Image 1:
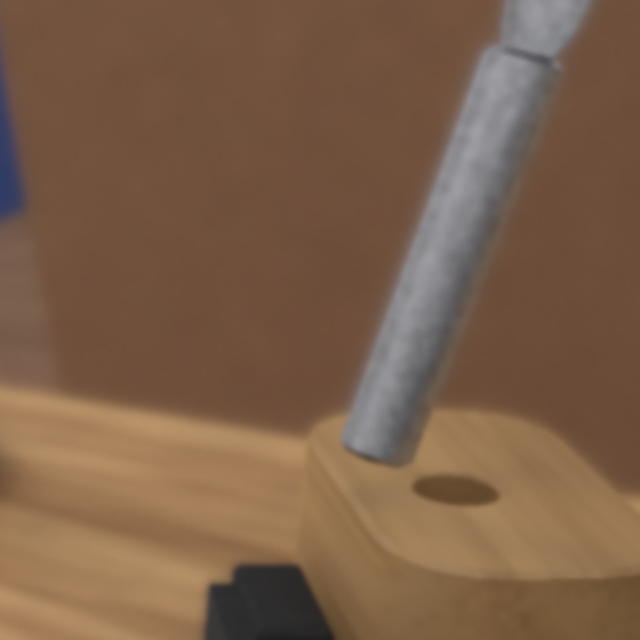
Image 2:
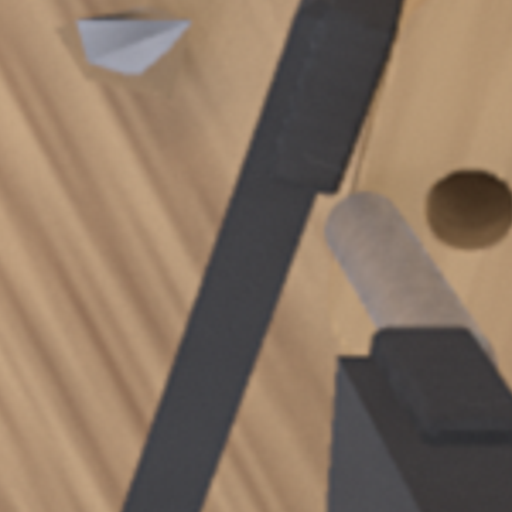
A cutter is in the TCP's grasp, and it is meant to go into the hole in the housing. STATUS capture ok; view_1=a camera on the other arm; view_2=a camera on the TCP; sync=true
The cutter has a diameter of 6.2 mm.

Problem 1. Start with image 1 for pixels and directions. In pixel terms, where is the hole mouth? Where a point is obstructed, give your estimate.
[455, 488]
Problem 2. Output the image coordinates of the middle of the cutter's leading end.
[373, 457]
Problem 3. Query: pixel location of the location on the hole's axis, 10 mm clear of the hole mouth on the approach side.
[474, 374]
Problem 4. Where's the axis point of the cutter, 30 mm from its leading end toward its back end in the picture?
[515, 84]
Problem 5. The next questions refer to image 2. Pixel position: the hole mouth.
[470, 210]
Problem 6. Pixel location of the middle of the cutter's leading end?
[361, 225]
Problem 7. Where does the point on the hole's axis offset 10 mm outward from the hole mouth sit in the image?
[465, 254]
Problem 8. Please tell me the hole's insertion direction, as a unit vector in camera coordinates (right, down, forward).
[0.32, -0.41, 0.86]
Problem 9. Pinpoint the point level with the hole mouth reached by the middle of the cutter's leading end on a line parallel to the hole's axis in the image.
[364, 209]
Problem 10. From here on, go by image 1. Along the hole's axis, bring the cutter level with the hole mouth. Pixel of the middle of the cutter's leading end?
[367, 499]
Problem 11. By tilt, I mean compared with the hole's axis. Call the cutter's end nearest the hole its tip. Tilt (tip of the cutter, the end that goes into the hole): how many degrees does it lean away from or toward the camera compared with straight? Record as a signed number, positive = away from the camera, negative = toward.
-10°
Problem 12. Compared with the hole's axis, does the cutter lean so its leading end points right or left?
left
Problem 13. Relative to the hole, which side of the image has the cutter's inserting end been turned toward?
Left
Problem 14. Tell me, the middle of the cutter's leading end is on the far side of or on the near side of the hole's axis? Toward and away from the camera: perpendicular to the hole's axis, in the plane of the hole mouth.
near side
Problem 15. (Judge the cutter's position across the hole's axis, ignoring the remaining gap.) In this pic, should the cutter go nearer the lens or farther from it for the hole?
Farther
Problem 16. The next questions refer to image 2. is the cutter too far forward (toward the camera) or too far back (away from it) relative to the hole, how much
too far back, 1.2 mm
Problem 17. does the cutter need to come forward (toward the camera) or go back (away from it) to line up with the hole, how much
forward, 1.2 mm
